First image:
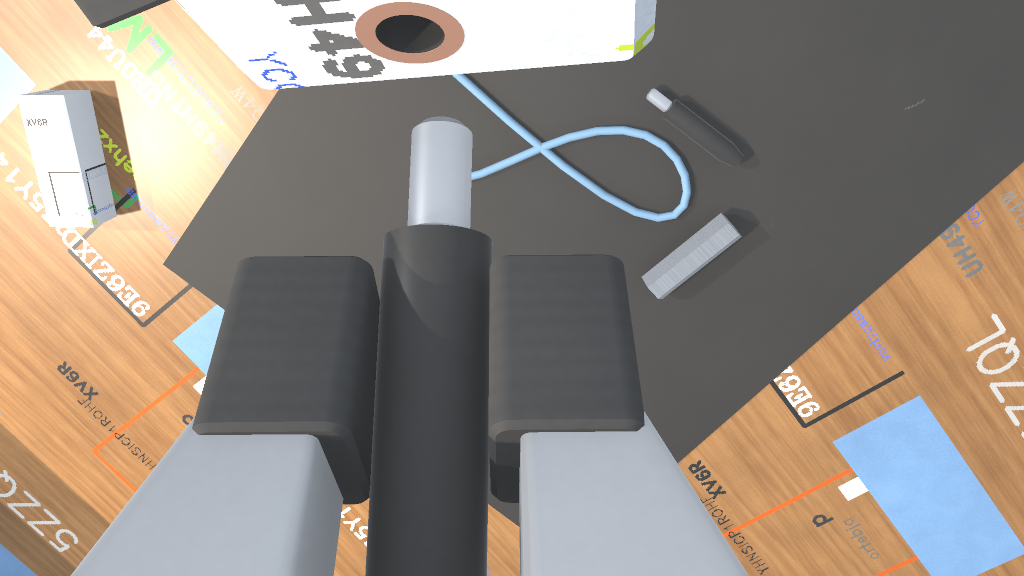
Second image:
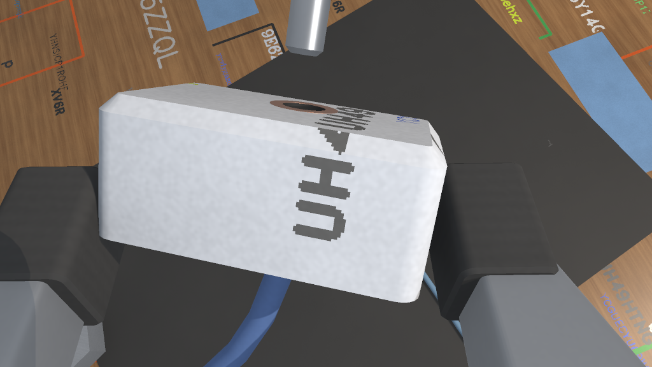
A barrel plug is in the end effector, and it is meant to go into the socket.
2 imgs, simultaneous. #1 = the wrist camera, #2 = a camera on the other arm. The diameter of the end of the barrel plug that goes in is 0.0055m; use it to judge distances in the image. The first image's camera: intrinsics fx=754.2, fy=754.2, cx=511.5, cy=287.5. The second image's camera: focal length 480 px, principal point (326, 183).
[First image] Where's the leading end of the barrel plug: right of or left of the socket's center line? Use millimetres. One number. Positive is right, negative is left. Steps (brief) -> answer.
Tip at (442, 126), socket at (410, 34)
Gap along the axis ≈ 6.8 mm
Pushed straight in, it lands at (443, 58)
Its miss has a component of 33.8 px right
Scale that way ≈ 11.11 px/mm
Offset = 33.8 / 11.11 = 3.0 mm
So: 3.0
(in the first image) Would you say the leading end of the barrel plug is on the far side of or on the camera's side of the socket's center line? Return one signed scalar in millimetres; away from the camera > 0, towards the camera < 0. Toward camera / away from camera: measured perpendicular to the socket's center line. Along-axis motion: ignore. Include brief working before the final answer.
The first image: tip at (442, 126), socket at (410, 34)
The second image: tip at (303, 54), socket at (304, 106)
Let g be the gap along the axis, d the offset away from the first image's camera, and s the offset to the right in the first image
s ≈ 3.0 mm
In the first image it looks 7.7 mm out along the axis: 0.85 g + 0.53 d - 0.01 s = 7.7
In the second image it looks 7.4 mm out along the axis: 0.99 g + 0.12 d + 0.06 s = 7.4
Solving: g = 6.9 mm, d = 3.6 mm
So: 3.6
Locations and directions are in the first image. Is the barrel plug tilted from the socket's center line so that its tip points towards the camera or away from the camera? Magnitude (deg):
0°
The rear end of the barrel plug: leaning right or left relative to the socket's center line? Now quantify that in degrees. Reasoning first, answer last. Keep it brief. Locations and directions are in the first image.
Tip at (442, 126)
30 mm back along its center line: (430, 464)
If it were straight, that would be at (437, 464)
The difference has a component of 7.4 px left
At about 12.31 px/mm, that's 7.4 / 12.31 = 0.6 mm
Its rear end leans asin(0.6 / 30) = 1° that way, so its tip points right
So: Left, 1°
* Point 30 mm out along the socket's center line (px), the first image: (401, 374)
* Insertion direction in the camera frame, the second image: [-0.14, 0.95, 0.28]
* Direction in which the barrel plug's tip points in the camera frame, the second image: [-0.16, 0.94, 0.29]
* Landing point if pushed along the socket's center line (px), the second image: (297, 101)
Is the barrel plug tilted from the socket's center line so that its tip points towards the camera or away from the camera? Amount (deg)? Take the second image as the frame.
0°
